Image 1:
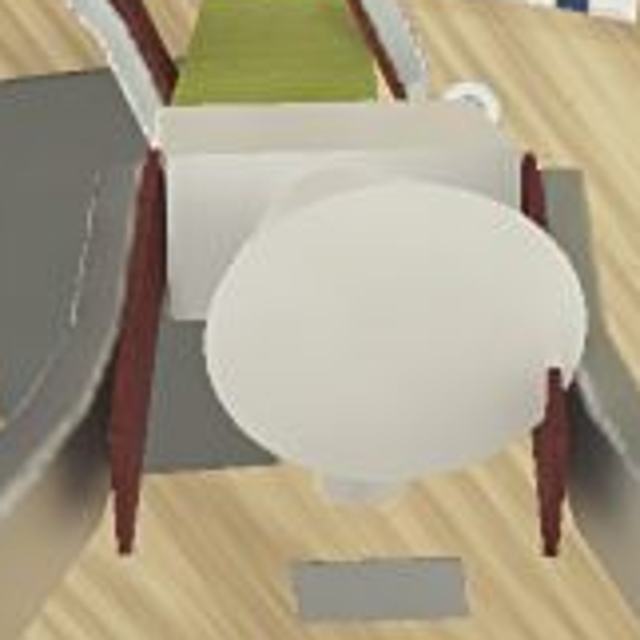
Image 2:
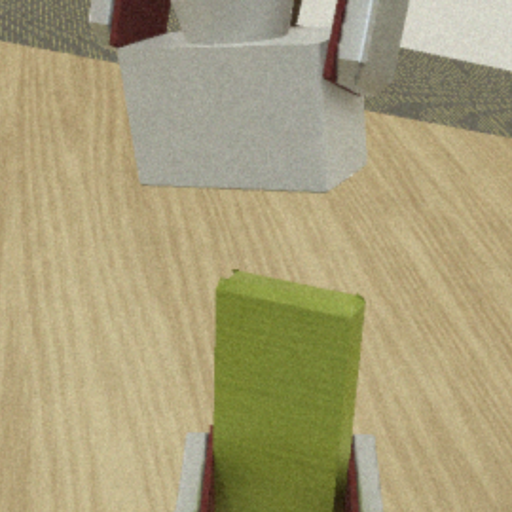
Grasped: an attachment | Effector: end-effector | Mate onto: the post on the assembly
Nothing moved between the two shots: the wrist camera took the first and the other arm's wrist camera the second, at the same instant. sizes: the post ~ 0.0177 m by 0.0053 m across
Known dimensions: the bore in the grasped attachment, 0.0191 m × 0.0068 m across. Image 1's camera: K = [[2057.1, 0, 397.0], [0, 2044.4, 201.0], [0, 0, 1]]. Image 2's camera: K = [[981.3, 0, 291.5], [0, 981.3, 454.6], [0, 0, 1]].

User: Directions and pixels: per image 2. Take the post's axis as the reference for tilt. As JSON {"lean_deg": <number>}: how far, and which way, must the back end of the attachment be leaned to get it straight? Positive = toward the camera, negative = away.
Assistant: {"lean_deg": 2}
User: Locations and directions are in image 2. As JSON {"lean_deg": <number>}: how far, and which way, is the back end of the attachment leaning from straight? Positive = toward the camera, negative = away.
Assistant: {"lean_deg": -2}
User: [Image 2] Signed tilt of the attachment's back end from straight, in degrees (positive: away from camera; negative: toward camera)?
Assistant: +2°
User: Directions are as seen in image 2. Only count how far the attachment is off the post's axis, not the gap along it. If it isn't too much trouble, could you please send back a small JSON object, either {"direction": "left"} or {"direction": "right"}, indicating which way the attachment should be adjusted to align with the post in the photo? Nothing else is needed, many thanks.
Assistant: {"direction": "right"}
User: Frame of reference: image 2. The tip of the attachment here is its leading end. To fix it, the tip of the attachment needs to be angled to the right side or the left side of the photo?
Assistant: It needs to be angled to the left side.
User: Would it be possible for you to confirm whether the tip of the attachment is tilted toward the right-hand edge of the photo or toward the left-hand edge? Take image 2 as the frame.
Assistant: It is tilted toward the right-hand edge.
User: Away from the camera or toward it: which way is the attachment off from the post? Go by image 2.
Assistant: toward
